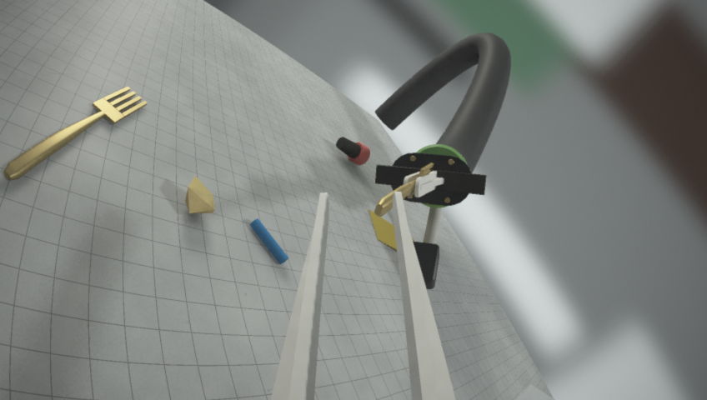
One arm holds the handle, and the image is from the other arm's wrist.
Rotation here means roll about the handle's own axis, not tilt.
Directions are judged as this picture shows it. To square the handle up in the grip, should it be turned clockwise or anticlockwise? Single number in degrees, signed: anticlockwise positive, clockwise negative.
21

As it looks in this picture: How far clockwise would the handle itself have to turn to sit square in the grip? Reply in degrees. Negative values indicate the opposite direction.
-21

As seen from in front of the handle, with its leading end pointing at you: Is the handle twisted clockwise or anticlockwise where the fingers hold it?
Clockwise

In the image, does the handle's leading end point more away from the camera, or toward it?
Toward

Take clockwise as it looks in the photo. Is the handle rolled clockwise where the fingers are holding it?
Yes
